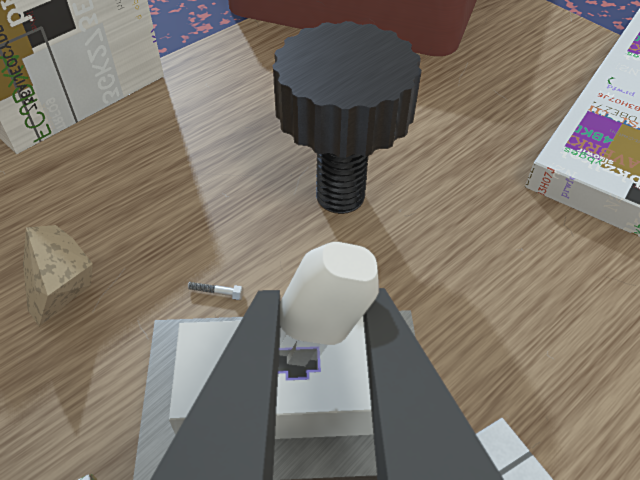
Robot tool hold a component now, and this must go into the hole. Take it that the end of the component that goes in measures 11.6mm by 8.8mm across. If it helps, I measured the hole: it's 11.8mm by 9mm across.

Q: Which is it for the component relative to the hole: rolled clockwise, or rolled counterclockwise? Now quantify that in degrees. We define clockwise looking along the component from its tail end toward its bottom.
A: 1.8° clockwise
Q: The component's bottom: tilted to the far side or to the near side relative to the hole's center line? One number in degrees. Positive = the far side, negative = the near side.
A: 3.0
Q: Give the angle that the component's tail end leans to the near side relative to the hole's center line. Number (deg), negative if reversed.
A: 3.0
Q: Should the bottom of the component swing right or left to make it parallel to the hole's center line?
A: Right
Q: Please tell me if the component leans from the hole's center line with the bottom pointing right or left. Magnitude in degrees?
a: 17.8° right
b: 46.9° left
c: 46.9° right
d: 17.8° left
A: d
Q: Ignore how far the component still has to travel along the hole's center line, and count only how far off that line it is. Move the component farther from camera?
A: Yes
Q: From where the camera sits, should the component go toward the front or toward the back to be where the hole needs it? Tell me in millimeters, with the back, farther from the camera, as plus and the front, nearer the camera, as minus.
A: +2.3 mm
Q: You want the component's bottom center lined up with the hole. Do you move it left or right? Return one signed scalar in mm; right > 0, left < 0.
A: 0.1
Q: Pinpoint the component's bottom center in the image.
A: (296, 346)
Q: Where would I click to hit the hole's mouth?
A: (297, 359)
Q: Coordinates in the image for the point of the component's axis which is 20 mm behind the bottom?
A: (319, 309)
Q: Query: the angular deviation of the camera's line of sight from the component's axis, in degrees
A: 32.1
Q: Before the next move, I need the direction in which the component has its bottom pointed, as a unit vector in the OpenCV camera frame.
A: [-0.31, 0.57, 0.76]
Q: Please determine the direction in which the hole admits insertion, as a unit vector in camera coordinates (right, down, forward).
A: [0.00, 0.63, 0.78]
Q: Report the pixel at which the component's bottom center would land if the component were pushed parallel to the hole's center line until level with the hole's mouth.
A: (296, 367)
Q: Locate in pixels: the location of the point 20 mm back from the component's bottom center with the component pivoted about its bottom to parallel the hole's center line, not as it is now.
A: (294, 305)
